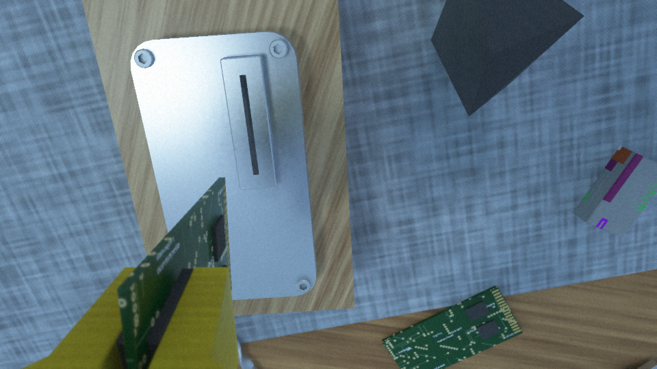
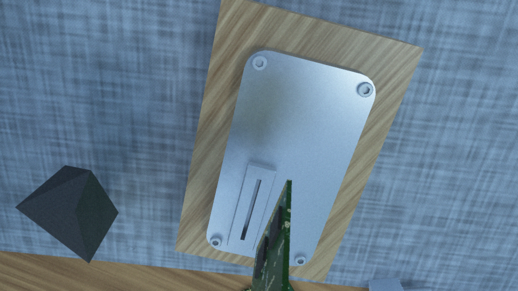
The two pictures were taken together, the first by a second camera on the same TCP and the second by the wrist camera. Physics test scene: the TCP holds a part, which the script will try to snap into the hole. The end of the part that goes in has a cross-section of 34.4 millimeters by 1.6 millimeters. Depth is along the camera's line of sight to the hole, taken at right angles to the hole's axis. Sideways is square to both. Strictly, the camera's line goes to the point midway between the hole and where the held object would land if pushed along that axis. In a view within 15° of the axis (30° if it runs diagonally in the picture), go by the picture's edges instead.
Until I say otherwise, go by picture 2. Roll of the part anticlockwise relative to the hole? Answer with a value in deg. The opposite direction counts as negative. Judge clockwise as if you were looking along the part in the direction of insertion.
-4

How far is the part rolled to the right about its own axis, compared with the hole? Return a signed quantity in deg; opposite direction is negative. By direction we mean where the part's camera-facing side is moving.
4

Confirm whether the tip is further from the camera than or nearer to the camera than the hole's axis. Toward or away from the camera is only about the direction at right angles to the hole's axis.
Nearer

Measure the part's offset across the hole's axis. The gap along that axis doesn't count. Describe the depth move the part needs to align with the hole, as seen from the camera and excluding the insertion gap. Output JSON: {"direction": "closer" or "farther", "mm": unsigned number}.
{"direction": "farther", "mm": 21.7}

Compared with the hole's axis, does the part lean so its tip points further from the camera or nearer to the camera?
Nearer

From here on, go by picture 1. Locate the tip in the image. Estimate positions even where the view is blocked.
(226, 235)

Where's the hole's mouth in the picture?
(249, 127)

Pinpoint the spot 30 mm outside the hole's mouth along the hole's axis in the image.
(233, 153)

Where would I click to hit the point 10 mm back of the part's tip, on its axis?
(219, 248)

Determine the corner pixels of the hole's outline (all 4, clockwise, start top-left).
(239, 75), (245, 74), (259, 174), (253, 175)

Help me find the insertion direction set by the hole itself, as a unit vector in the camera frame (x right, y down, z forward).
[-0.01, -0.37, 0.93]

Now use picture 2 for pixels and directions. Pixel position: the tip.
(273, 216)

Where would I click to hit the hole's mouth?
(250, 210)

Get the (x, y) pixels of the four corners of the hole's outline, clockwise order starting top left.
(257, 178), (261, 179), (244, 240), (240, 239)

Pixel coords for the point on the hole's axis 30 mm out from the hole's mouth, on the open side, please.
(246, 255)

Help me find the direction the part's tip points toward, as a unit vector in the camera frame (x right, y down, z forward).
[0.10, -0.51, 0.86]

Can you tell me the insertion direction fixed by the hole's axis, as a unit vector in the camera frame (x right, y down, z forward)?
[0.03, -0.40, 0.92]

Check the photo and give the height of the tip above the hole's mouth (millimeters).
34.1

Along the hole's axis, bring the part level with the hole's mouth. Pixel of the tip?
(272, 170)

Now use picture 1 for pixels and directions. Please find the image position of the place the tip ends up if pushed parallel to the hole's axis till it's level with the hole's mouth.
(245, 190)
